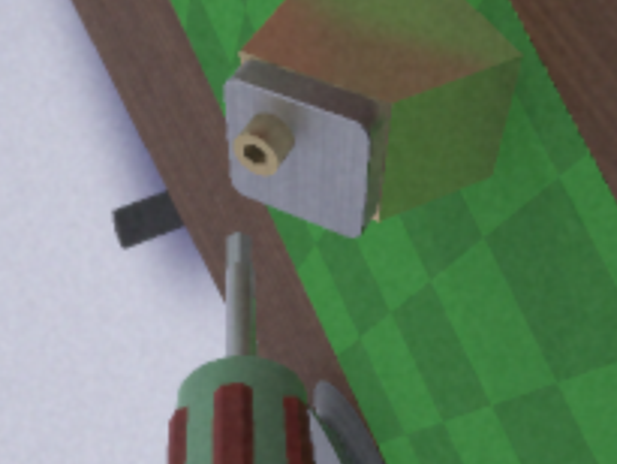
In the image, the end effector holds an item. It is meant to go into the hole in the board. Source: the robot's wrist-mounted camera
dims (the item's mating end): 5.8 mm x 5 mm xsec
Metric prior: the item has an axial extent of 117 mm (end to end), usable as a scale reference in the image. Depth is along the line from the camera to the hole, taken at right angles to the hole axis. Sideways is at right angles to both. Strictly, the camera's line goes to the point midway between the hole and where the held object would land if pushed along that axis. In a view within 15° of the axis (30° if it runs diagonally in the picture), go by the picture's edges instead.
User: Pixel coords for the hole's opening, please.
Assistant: [255, 155]
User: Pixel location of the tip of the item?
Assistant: [239, 241]
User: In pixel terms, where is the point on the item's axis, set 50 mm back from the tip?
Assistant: [242, 429]
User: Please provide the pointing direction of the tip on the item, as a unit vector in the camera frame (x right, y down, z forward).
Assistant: [-0.02, -0.70, 0.72]
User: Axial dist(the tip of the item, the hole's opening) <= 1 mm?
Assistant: No
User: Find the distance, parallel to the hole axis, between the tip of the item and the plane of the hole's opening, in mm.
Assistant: 26 mm
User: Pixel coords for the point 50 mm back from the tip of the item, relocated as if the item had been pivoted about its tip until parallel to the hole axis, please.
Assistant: [99, 427]
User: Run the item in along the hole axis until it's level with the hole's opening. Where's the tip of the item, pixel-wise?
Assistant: [297, 163]
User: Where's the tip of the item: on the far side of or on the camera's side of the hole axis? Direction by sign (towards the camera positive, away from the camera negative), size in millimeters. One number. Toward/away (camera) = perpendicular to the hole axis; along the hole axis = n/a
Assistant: +7
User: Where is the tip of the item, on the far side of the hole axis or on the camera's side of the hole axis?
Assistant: Camera's side
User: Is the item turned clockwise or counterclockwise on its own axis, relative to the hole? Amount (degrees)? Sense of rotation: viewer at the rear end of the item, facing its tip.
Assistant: Can't tell exactly from this view: probably between 12 deg clockwise and 33 deg counterclockwise. A closer look or another angle would help.
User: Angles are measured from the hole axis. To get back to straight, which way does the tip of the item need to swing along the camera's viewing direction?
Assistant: Toward the camera
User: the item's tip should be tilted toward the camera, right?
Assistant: yes
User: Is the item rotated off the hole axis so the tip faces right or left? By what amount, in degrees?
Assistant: Left, 22 deg
